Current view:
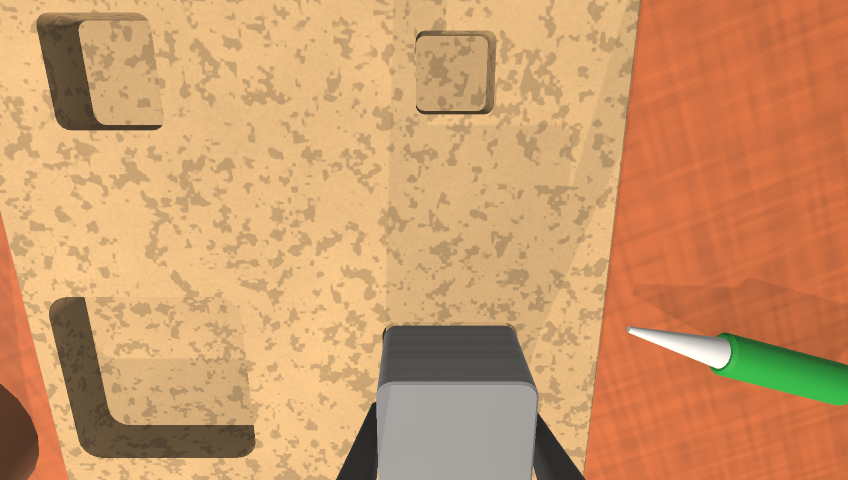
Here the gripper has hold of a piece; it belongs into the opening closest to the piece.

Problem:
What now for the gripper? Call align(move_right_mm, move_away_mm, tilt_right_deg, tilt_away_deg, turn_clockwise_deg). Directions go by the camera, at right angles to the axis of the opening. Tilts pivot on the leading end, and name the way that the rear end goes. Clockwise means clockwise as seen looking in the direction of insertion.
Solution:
align(0.0, -0.2, 0, 0, 0)

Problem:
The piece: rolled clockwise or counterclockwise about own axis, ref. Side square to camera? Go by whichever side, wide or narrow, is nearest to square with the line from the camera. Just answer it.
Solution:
clockwise
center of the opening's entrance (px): [448, 381]
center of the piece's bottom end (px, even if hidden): [449, 382]
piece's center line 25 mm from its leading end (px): [455, 449]
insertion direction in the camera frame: [0.00, -0.31, 0.95]
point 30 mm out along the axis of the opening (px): [457, 465]
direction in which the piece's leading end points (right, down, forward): [0.00, -0.31, 0.95]
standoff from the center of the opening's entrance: 0 mm
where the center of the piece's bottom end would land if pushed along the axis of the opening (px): [448, 382]
